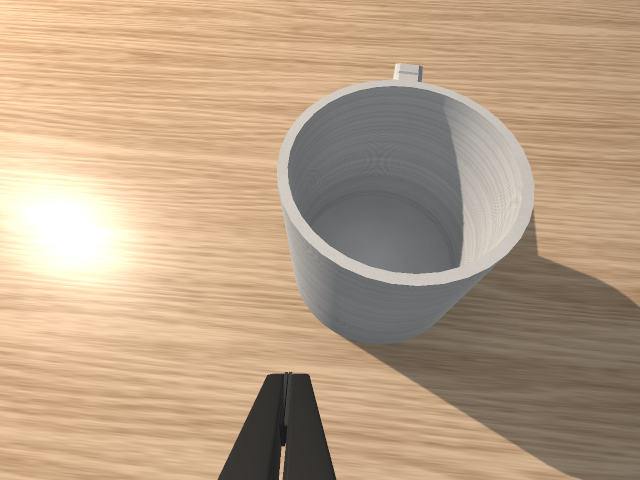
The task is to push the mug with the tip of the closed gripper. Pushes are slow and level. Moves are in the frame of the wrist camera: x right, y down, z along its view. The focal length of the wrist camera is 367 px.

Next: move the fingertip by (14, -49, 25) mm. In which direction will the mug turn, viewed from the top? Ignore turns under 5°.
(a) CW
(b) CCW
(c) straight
a

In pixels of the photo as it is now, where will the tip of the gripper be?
(333, 222)

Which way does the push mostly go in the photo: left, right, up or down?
up
